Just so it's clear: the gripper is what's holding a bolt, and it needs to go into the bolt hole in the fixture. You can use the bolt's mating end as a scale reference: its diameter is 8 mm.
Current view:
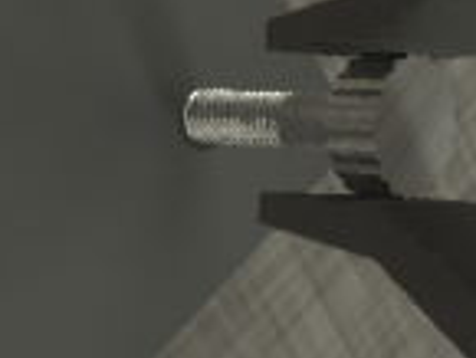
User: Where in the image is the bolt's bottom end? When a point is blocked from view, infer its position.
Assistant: (200, 115)
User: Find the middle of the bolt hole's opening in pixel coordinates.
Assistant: (202, 121)
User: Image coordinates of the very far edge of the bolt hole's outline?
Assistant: (225, 122)
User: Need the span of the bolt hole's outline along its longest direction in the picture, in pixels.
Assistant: 59 px
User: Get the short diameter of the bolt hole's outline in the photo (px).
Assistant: 46 px
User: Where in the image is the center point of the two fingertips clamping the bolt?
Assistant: (339, 125)
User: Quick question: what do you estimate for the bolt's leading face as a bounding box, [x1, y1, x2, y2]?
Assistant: [182, 89, 218, 141]
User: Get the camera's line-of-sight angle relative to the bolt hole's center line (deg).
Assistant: 37.5°
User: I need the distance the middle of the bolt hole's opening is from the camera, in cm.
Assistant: 18.5 cm
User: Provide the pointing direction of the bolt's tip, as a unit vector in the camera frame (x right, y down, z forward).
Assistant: [-0.76, -0.04, 0.65]
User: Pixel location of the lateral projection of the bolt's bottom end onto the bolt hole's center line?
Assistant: (213, 122)
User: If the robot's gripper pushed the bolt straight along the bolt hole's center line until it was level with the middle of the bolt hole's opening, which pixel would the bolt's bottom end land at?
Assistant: (190, 115)
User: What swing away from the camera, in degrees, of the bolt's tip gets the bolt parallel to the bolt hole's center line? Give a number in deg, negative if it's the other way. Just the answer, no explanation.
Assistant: +9.8
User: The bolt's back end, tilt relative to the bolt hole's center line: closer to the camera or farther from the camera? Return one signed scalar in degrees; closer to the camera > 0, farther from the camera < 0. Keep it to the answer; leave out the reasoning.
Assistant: -9.8
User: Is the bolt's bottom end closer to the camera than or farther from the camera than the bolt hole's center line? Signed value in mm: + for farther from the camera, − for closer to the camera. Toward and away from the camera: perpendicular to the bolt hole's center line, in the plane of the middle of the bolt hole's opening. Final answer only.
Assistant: -2.4
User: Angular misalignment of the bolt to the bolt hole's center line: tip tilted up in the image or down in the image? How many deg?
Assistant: up, 1.2°
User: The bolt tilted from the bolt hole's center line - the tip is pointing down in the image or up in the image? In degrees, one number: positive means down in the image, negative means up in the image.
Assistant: -1.2
